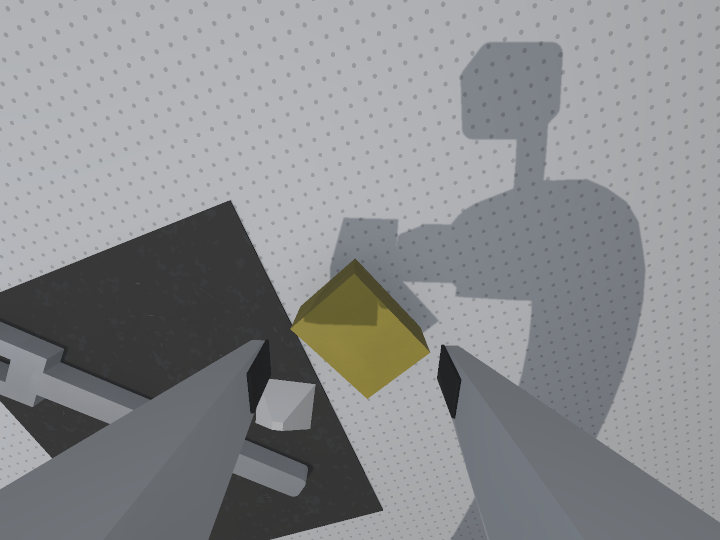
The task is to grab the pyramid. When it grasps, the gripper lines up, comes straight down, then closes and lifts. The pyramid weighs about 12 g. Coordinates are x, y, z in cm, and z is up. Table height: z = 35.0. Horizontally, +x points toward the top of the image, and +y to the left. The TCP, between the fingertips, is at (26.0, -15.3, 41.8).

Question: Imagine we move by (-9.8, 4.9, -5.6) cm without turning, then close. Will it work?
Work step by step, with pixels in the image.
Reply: Open fingertips: (237, 430) and (338, 432)
Their height above the table: 1.1 cm
Way in: clear.
The fingers overlap it by 0.7 cm from their tips.
They meet a corner or a slope.
That's too steep for friction to hold.
Answer: No.

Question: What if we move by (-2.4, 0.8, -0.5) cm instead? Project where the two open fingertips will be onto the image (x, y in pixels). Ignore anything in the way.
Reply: (261, 394) and (415, 398)

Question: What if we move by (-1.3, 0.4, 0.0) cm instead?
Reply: (263, 381) and (427, 386)

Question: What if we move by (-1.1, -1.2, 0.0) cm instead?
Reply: (300, 377) and (464, 382)
